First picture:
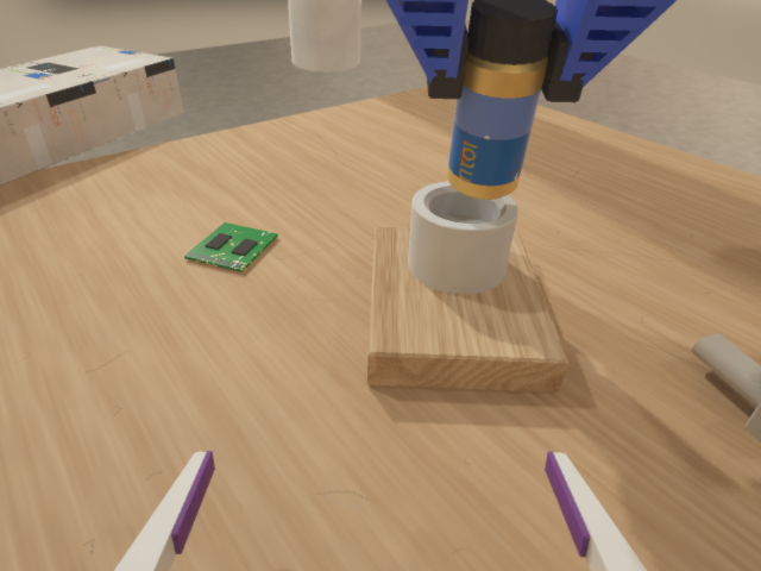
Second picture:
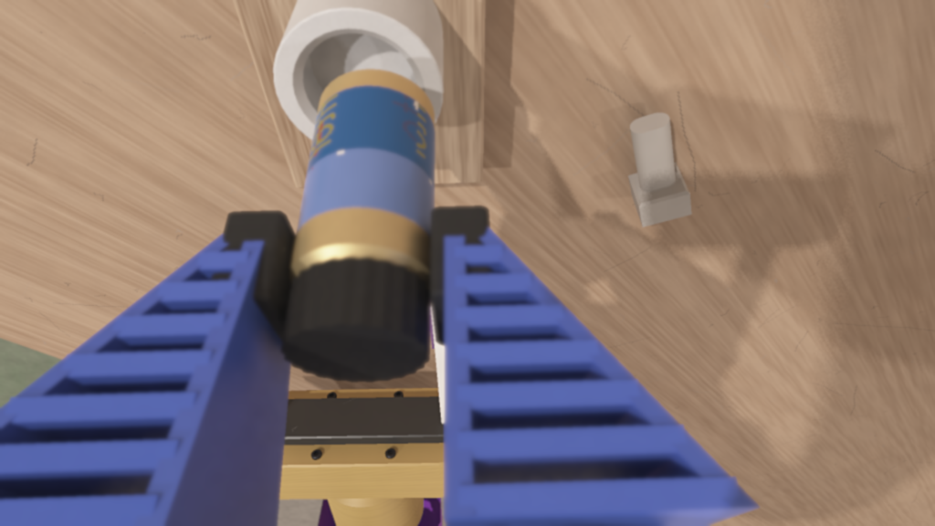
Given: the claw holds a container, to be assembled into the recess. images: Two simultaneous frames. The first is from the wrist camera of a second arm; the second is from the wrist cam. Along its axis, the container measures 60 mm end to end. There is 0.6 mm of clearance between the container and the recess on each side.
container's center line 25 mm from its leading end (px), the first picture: (493, 119)
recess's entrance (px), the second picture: (359, 92)
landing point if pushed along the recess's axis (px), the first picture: (478, 203)
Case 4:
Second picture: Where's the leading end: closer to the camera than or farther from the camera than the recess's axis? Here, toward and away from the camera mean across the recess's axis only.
closer
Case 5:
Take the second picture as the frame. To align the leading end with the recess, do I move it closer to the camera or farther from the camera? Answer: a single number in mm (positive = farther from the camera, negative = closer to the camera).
+1.8
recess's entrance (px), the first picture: (464, 203)
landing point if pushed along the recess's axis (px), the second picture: (381, 90)
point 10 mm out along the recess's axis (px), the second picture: (355, 116)
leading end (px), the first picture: (481, 182)
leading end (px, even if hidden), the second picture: (378, 110)
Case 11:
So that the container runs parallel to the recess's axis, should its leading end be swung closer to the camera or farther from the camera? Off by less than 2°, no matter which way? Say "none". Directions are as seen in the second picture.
farther
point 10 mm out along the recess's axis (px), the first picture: (468, 178)
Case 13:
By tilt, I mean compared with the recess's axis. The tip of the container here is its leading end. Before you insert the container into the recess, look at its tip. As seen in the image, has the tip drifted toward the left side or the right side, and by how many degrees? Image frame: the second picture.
The left side, 2 degrees
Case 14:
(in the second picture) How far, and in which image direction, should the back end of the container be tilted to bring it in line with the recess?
2° to the left
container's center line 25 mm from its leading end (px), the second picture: (370, 196)
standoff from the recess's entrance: 8.4 mm
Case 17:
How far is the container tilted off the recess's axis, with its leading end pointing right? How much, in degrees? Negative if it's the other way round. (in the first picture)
-1
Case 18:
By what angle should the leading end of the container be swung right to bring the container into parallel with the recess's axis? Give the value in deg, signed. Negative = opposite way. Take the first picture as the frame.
+1
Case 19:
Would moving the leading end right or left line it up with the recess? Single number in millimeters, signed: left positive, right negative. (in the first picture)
+4.9
